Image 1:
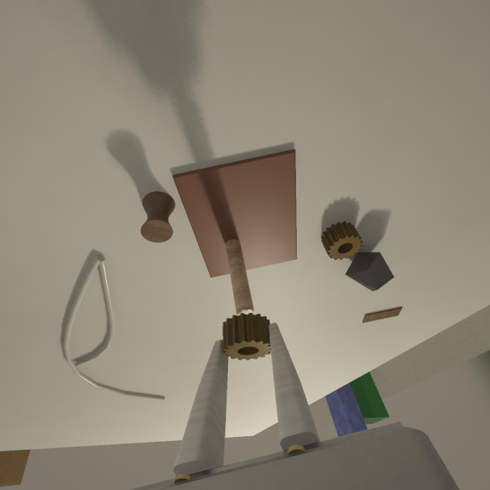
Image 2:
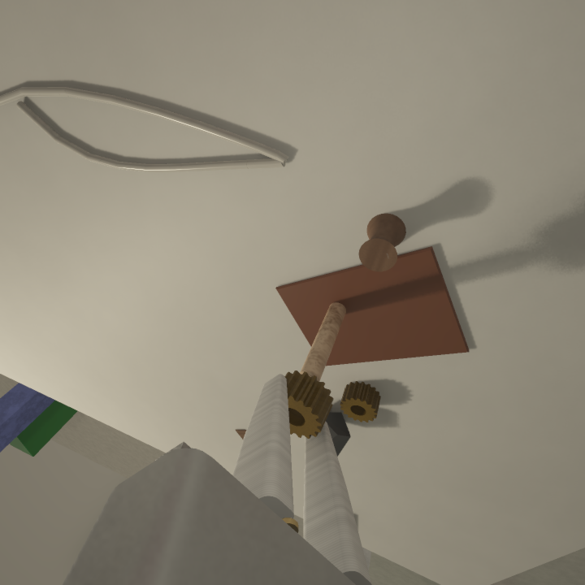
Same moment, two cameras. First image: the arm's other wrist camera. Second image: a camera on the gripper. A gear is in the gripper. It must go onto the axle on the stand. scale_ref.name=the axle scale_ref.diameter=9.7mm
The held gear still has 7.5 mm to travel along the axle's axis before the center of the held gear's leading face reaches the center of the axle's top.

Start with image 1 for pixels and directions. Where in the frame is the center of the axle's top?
(245, 313)

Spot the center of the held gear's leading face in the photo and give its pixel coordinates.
(246, 324)

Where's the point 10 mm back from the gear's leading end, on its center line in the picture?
(247, 343)

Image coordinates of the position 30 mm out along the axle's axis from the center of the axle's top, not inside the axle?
(255, 370)

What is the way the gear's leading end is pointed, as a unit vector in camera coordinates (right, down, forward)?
[-0.06, -0.75, 0.66]

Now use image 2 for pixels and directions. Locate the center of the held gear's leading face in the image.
(306, 392)

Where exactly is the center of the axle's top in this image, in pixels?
(308, 379)

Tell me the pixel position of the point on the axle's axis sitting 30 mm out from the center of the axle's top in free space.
(283, 439)

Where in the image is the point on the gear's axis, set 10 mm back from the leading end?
(297, 409)

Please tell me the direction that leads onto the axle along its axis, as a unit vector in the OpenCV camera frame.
[0.35, -0.58, 0.73]

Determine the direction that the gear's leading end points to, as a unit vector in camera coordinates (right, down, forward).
[0.42, -0.50, 0.76]

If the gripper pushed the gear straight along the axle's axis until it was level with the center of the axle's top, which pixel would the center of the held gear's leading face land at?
(312, 378)

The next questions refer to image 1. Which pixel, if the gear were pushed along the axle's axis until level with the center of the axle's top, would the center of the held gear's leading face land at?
(244, 311)

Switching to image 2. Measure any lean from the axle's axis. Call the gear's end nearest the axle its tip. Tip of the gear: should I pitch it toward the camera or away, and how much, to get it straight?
Toward, 3°

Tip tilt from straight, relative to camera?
3° away from the camera.

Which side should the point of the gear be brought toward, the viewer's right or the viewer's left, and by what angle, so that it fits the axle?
The viewer's left, 5°

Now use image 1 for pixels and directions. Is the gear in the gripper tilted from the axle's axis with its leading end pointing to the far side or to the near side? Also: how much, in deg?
Near side, 2 degrees
